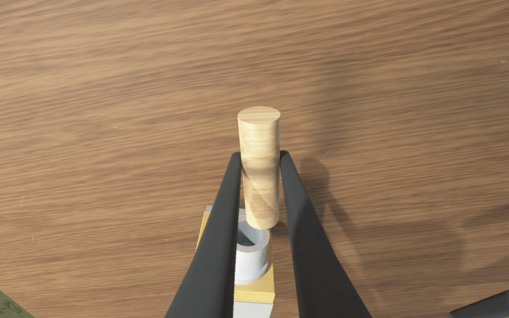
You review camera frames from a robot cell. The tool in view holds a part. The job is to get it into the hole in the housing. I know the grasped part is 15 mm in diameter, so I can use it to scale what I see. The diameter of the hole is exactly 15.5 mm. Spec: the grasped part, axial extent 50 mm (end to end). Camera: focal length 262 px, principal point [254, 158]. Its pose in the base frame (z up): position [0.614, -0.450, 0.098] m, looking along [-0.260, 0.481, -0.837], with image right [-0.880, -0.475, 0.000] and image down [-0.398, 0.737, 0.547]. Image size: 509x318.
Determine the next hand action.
Swing the part's back end 9° right, pivoting on its tip. Move the part 0.60 cm left. Then slide it straight in.
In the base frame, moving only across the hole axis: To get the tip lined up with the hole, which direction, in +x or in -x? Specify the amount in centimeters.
+x, 0.55 cm
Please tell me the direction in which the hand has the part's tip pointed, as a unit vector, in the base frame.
[-0.51, 0.86, -0.01]
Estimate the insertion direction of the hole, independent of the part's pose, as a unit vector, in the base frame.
[-0.36, 0.93, 0.00]
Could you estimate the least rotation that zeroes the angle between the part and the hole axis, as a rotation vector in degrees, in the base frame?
[0, 0, -10]
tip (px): [262, 216]
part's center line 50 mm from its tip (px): [258, 115]
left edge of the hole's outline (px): [230, 229]
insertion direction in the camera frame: [-0.12, 0.83, 0.54]
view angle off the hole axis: 41°
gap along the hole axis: 1.23 cm
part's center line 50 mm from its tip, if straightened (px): [282, 115]
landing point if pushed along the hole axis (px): [258, 235]
